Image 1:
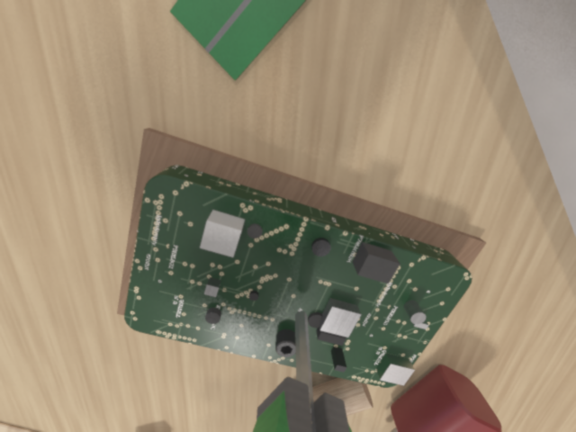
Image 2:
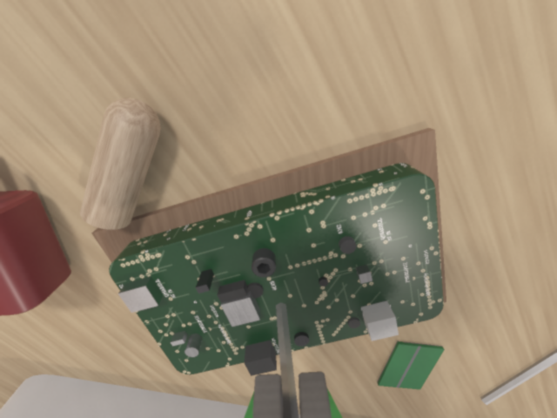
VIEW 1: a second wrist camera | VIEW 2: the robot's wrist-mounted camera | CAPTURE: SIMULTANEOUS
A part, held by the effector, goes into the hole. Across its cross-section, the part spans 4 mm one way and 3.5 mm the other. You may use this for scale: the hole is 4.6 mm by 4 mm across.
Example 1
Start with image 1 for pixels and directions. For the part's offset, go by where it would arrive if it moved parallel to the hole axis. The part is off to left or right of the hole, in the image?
Right
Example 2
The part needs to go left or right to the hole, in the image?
Left
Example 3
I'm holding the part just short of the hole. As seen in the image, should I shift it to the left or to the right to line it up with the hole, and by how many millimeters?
To the left, 5.6 mm
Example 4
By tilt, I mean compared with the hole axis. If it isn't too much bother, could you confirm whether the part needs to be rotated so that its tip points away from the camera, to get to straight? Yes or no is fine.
No
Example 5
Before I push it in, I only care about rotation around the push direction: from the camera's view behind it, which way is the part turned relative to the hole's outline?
Clockwise
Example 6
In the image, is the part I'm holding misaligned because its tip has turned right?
Yes
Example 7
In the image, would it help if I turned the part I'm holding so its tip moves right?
No
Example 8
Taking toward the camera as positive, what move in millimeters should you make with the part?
-16.0 mm
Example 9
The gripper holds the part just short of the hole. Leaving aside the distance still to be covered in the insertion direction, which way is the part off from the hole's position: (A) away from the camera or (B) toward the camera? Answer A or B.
B
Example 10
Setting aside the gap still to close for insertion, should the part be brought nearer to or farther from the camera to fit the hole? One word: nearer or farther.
farther
